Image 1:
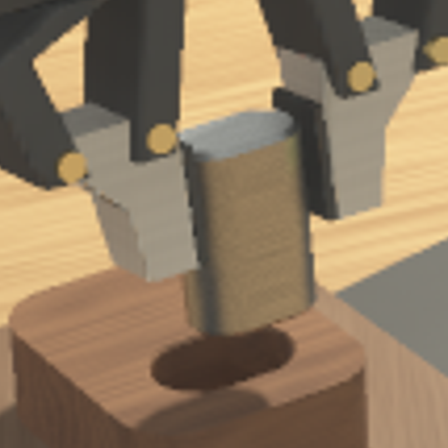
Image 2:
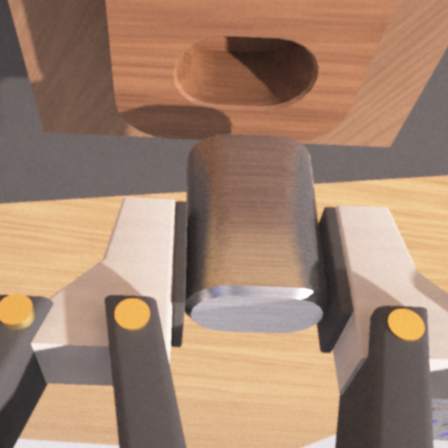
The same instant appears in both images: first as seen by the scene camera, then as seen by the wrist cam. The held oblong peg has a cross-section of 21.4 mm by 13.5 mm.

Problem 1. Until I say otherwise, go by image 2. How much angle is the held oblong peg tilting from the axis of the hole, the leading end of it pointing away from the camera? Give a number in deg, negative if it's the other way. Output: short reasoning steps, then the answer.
Leading end at [247, 158]
30 mm back along its center line: [256, 310]
If it were straight, that would be at [252, 318]
The difference has a component of 7.0 px towards the camera
At about 2.47 px/mm, that's 7.0 / 2.47 = 2.8 mm
Its back end leans asin(2.8 / 30) = 5° that way, so its leading end points away from the camera
So: 5
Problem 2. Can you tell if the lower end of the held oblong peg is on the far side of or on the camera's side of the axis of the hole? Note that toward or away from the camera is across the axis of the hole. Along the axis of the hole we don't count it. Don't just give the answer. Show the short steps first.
Image 2: leading end at [247, 158], hole at [245, 76]
Image 1: leading end at [252, 313], hole at [221, 357]
Let g be the gap along the axis, d the offset away from image 2's camera, and s the offset to the right in image 2
s ≈ 0.1 mm
In image 2 it looks 13.8 mm out along the axis: 0.71 g + 0.7 d = 13.8
In image 1 it looks 6.5 mm out along the axis: 0.86 g - 0.39 d + 0.31 s = 6.5
Solving: g = 11.3 mm, d = 8.3 mm
So: far side
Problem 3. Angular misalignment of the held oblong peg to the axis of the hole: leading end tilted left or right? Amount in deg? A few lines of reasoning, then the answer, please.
Leading end at [247, 158]
30 mm back along its center line: [256, 310]
If it were straight, that would be at [252, 318]
The difference has a component of 3.7 px right
At about 6.75 px/mm, that's 3.7 / 6.75 = 0.5 mm
Its back end leans asin(0.5 / 30) = 1° that way, so its leading end points left
So: 1° left
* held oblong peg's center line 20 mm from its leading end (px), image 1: [240, 195]
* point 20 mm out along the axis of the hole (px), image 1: [214, 246]
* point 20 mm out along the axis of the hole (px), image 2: [247, 171]
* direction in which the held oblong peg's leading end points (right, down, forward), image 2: [0.03, -0.84, 0.54]
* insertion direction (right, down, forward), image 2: [0.04, -0.89, 0.46]
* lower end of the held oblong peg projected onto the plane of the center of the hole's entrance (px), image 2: [246, 109]
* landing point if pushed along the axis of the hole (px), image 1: [255, 376]
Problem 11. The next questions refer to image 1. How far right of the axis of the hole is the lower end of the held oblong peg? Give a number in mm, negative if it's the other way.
5.2
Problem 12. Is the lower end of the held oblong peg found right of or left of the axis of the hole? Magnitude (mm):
5.2 mm right
